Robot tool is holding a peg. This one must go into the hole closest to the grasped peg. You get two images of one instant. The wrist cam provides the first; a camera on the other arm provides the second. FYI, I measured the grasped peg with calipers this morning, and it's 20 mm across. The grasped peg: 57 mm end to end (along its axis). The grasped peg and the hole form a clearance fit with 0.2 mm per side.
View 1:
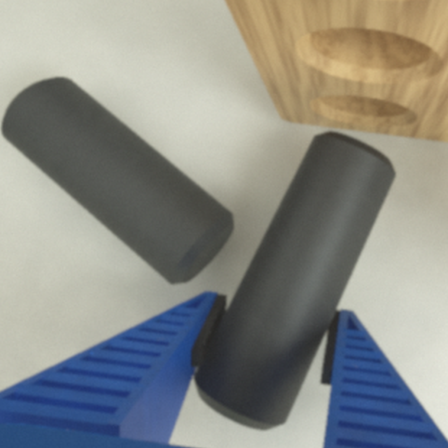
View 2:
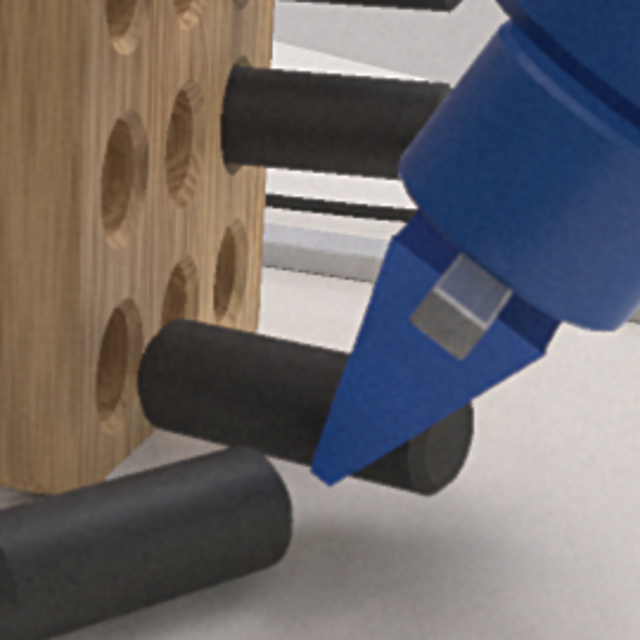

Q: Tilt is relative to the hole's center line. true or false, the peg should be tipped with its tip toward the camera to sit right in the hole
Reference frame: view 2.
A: true
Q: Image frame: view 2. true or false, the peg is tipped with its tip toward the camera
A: false
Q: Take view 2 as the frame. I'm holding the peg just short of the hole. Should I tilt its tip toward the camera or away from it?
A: Toward the camera.
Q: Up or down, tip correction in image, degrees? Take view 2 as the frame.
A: Down 4°
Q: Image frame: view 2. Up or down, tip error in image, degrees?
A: Up 4°
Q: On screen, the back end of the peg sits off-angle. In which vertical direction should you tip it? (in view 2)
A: Up
